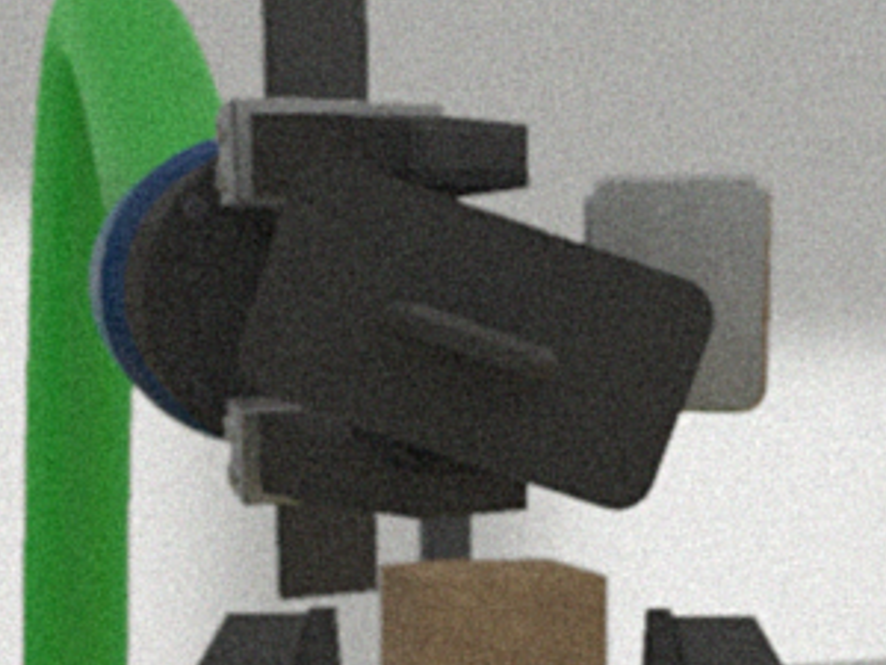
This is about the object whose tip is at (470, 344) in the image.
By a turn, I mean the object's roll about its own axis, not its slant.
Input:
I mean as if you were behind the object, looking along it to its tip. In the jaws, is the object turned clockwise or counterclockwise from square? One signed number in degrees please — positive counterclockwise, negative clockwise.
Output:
19

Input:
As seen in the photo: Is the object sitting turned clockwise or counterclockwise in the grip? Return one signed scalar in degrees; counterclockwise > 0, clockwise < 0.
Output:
-19

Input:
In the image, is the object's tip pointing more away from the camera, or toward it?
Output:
toward

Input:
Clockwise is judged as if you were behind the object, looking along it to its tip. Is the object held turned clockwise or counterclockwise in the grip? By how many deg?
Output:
19° counterclockwise

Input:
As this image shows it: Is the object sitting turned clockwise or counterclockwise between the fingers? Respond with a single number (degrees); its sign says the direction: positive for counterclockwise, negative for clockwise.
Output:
-19
